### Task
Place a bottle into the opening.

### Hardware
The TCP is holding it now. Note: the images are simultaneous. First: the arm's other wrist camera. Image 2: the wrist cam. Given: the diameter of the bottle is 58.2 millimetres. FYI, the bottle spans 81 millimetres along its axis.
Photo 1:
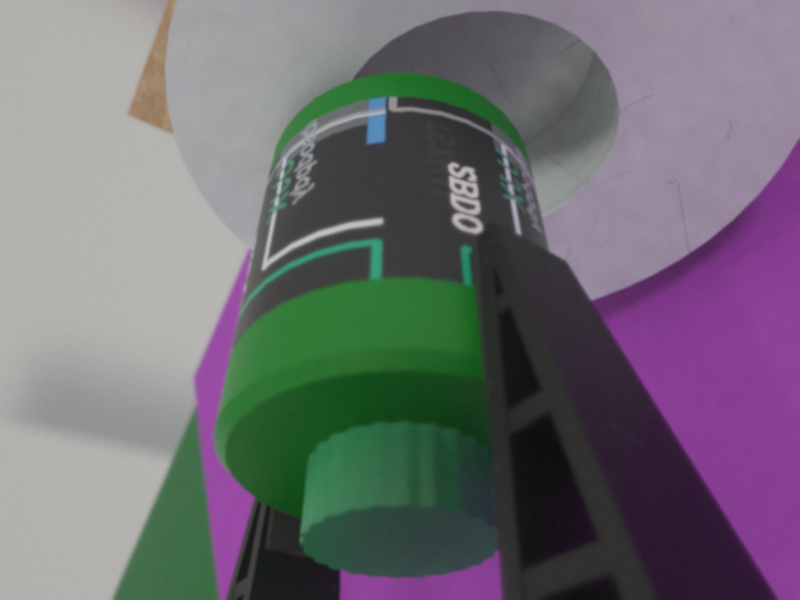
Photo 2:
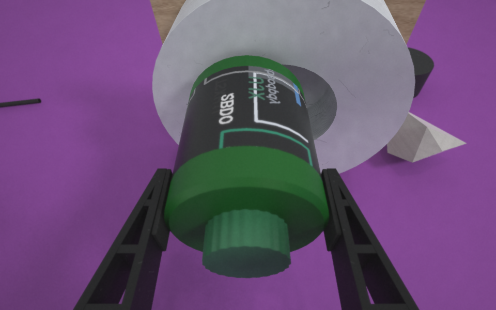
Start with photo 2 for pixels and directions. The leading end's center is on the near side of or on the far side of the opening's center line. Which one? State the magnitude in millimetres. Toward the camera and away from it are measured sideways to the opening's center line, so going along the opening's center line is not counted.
7.8 mm to the near side

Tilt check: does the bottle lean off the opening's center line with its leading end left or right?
Left

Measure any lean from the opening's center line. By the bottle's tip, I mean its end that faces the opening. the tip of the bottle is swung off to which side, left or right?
left

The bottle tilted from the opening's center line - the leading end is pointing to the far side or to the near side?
Far side
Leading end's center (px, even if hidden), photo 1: (400, 185)
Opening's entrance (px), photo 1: (475, 142)
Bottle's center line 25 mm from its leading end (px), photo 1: (400, 265)
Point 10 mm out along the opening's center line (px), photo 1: (477, 174)
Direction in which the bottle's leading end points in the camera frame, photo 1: [0.00, -0.76, 0.65]
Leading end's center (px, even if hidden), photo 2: (247, 105)
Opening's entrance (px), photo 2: (278, 113)
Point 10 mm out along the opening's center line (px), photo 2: (278, 126)
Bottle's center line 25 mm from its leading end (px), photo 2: (246, 140)
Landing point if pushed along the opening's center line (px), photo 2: (247, 100)
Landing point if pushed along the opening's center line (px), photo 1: (400, 174)
